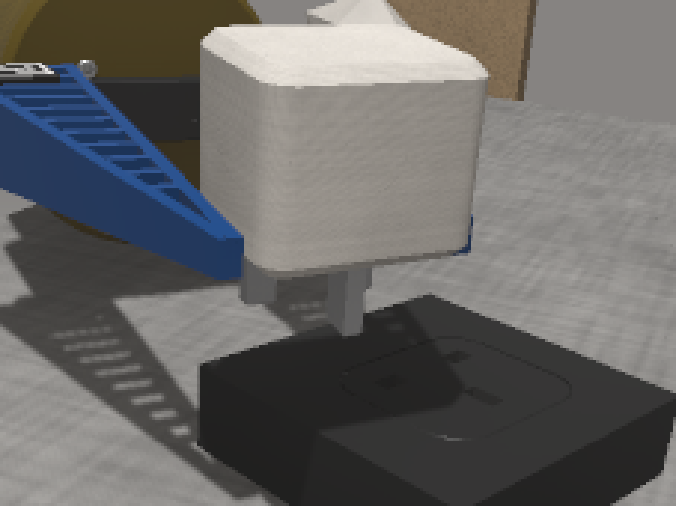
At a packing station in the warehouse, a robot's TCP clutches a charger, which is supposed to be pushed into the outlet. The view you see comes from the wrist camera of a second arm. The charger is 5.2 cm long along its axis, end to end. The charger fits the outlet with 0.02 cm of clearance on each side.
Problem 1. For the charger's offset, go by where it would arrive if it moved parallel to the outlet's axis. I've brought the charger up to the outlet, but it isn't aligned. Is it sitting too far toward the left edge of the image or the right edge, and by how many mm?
The left edge, 28.6 mm
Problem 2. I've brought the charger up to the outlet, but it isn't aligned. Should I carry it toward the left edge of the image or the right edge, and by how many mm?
The right edge, 28.6 mm
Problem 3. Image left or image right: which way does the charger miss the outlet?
Image left
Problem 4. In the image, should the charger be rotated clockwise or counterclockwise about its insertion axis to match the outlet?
counterclockwise
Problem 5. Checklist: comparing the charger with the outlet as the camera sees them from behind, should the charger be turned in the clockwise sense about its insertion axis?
No
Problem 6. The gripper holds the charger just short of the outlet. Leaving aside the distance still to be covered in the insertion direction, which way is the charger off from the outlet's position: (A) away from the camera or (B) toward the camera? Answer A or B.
B
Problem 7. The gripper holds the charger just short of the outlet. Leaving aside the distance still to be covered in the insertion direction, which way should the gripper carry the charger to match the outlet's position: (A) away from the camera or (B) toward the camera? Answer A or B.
A
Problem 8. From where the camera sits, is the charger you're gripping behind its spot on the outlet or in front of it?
In front
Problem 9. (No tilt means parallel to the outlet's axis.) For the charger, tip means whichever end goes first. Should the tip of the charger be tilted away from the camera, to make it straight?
No
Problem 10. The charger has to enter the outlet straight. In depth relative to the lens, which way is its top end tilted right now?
Toward the lens
